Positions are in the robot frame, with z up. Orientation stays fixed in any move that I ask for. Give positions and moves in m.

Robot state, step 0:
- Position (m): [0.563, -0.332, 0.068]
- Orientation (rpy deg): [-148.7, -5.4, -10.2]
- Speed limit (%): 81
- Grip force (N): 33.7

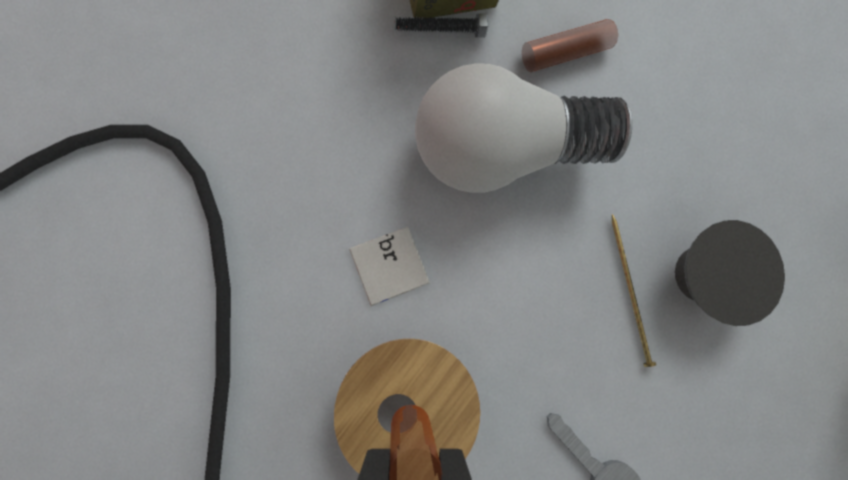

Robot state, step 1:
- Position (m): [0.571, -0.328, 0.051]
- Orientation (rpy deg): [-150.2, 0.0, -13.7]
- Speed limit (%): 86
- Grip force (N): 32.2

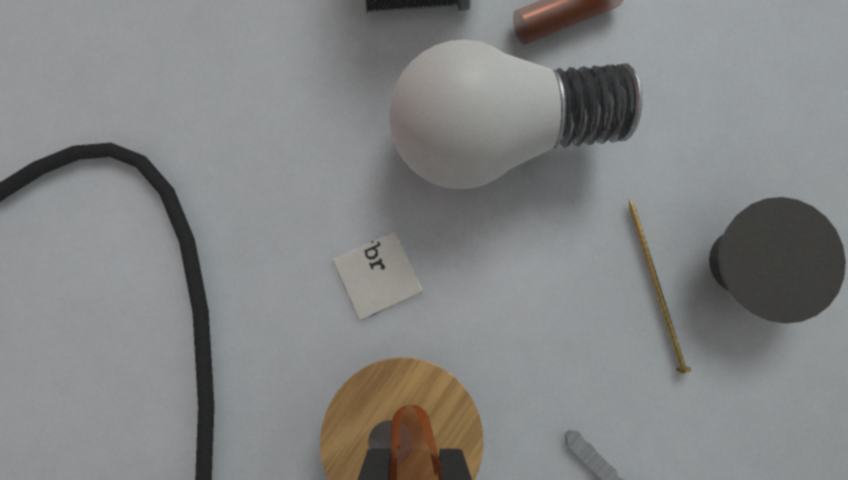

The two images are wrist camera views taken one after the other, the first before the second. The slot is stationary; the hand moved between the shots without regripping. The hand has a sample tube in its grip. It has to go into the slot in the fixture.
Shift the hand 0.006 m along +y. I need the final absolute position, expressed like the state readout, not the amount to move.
[0.571, -0.322, 0.051]
